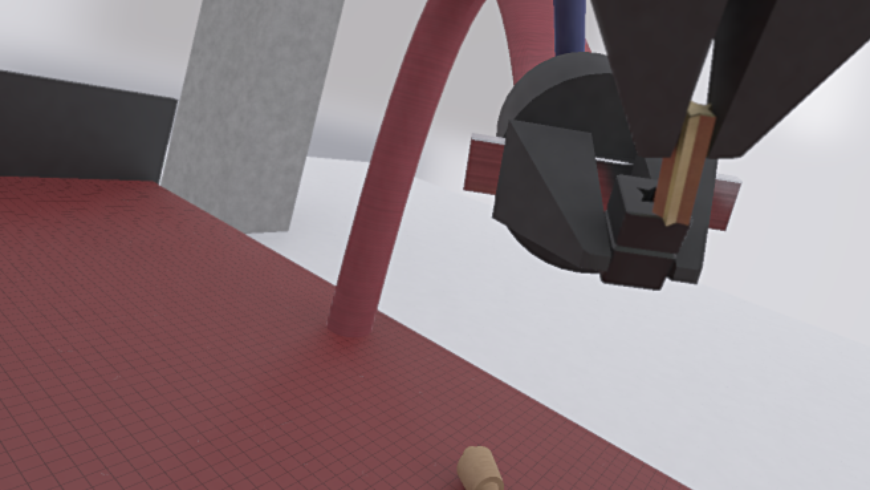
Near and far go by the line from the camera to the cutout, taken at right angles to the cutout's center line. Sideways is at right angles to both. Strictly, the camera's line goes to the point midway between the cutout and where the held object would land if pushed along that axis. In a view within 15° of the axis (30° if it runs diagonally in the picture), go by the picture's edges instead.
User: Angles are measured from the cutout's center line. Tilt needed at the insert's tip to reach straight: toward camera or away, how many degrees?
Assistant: Toward, 4°

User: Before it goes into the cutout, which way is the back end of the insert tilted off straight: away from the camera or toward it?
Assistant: The back end is tilted 4° toward the camera.

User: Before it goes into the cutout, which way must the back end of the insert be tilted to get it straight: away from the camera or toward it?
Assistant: The back end must be tilted 4° away from the camera.

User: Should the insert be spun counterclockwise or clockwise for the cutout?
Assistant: Clockwise

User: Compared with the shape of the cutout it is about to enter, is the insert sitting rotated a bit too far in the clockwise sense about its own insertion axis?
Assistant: No

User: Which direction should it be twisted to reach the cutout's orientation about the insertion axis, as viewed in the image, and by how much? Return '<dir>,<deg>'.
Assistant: clockwise,23

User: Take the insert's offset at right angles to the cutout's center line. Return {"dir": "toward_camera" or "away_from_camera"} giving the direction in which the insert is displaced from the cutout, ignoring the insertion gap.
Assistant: {"dir": "toward_camera"}

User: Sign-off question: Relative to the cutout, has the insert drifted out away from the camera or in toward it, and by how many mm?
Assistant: In toward the camera, 7.3 mm

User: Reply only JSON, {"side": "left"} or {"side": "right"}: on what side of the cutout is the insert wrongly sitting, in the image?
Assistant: {"side": "right"}

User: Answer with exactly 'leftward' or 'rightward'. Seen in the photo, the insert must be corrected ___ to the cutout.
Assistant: leftward

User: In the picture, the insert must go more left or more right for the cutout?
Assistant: More left

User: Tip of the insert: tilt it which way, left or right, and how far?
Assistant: 8° to the left

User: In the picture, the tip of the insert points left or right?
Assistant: right

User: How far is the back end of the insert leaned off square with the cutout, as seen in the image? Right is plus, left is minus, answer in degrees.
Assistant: -8°
